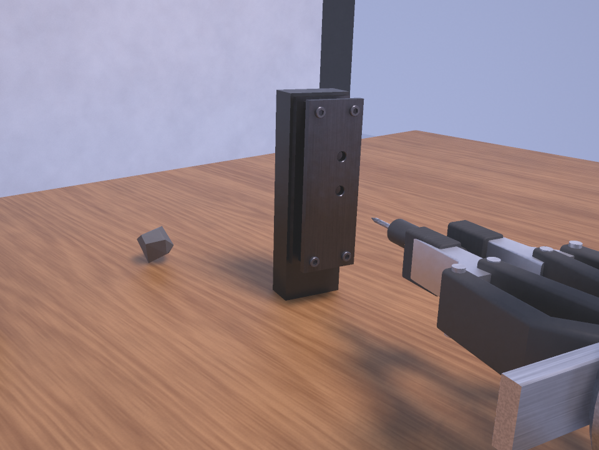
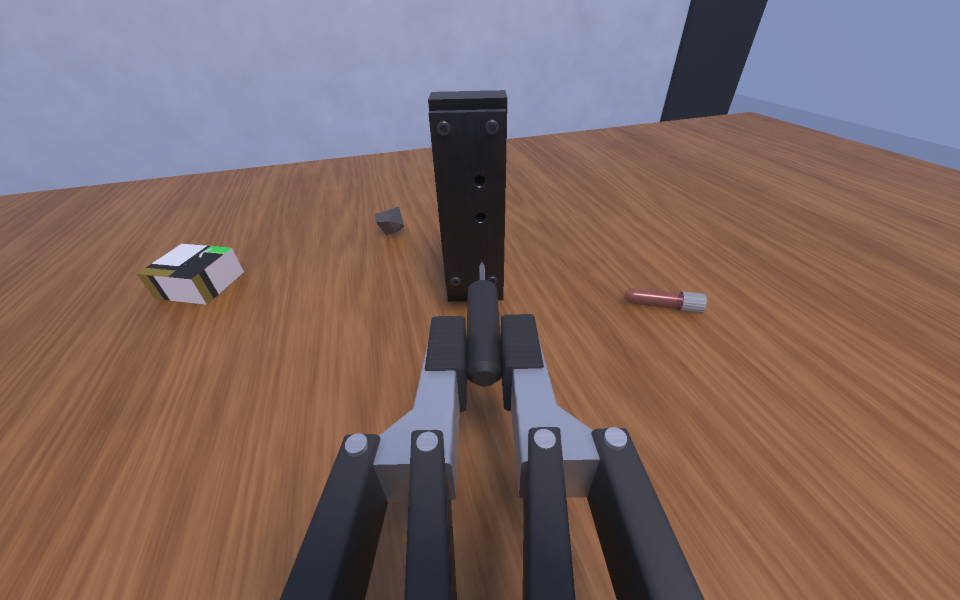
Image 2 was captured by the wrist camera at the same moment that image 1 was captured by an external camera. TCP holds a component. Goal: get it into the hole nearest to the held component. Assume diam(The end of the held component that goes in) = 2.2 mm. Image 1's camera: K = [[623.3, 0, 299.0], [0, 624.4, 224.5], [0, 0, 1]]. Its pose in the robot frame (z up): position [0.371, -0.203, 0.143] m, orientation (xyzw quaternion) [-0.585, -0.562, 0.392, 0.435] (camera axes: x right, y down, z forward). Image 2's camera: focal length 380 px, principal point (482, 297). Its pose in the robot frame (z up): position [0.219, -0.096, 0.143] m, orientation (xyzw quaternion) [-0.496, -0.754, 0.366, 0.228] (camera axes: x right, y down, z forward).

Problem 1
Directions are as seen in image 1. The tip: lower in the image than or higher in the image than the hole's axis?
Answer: Lower
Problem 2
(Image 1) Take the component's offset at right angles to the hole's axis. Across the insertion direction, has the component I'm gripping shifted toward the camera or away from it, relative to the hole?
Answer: It has shifted away from the camera.
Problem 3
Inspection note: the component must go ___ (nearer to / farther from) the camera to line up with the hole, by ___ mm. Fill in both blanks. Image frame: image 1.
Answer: Nearer to, 2.7 mm
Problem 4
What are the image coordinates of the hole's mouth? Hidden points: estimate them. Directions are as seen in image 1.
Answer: (340, 190)
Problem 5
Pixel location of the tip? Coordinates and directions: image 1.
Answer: (371, 217)
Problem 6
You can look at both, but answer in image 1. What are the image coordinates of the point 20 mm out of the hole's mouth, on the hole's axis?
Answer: (362, 201)
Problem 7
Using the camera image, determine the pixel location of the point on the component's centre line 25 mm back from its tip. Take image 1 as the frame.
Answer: (404, 234)
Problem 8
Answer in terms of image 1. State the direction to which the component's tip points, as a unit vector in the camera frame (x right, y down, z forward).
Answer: [-0.47, -0.29, 0.83]
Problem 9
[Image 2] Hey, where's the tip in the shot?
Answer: (481, 262)
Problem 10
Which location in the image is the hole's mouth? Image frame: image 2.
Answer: (480, 217)
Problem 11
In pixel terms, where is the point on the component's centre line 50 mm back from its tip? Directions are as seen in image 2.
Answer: (483, 352)
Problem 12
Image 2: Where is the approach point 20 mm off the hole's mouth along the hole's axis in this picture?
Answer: (481, 240)
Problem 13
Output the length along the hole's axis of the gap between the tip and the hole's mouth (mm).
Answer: 27.9 mm
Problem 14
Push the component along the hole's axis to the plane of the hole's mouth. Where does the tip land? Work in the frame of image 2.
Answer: (480, 229)
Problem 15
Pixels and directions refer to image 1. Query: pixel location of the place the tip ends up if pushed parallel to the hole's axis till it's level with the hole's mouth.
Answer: (339, 202)
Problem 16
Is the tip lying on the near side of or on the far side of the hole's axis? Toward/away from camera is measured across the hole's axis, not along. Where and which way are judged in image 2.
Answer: Far side
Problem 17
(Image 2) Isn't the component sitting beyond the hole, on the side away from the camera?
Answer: Yes
